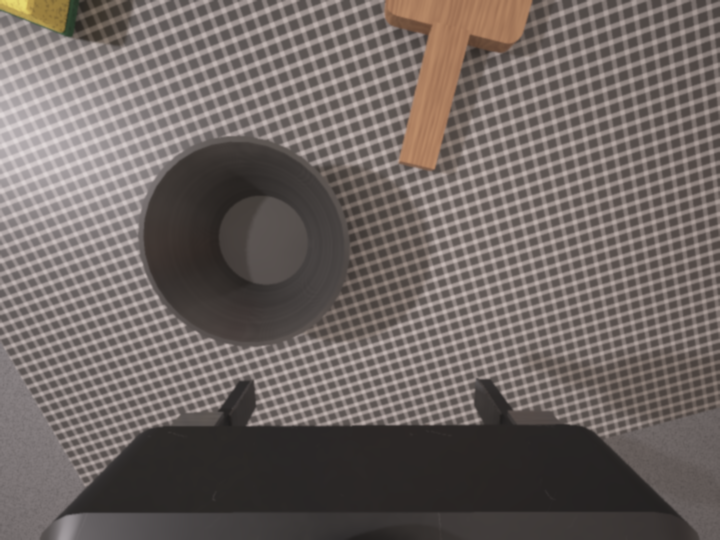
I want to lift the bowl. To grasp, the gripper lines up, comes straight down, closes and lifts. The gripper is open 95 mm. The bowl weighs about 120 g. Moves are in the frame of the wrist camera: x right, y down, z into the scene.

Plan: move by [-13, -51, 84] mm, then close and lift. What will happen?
It swings in the fingers, since they grip too far from its center of mass.

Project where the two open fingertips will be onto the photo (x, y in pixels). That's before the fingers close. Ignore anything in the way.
[275, 274] and [412, 272]

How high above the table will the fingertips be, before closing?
42 mm

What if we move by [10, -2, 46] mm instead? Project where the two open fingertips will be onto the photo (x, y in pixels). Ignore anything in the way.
[298, 359] and [463, 358]

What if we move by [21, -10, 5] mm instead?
[304, 366] and [516, 365]
